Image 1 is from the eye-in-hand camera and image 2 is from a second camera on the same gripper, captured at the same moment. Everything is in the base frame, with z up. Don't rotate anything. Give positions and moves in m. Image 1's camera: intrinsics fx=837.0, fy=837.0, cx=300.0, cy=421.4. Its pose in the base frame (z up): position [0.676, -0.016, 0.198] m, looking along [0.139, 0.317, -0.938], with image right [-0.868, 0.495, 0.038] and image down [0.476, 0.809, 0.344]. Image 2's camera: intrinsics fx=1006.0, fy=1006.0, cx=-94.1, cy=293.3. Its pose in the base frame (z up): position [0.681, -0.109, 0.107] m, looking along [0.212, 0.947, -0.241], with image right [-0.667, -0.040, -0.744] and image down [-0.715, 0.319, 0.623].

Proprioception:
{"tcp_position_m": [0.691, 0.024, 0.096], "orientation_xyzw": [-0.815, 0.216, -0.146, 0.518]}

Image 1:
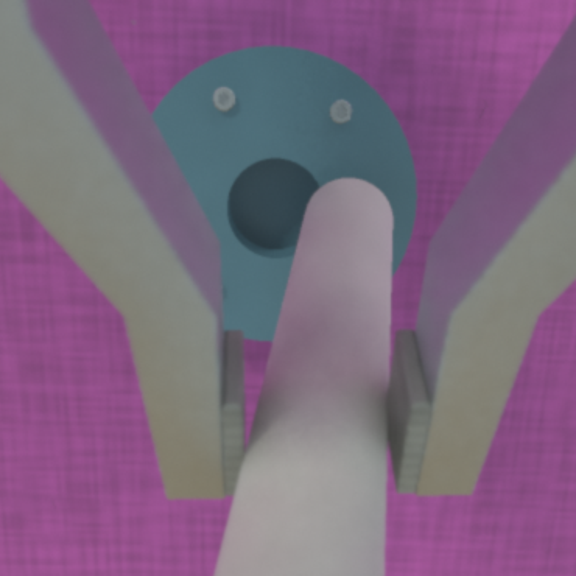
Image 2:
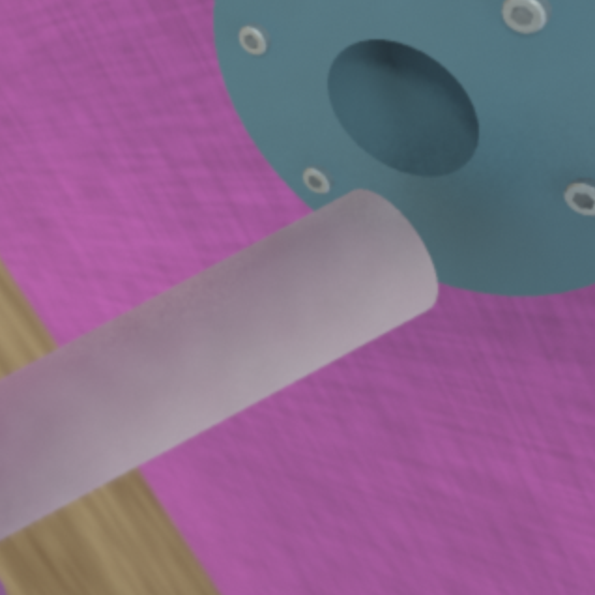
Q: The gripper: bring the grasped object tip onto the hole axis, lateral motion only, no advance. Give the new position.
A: [0.703, 0.016, 0.096]
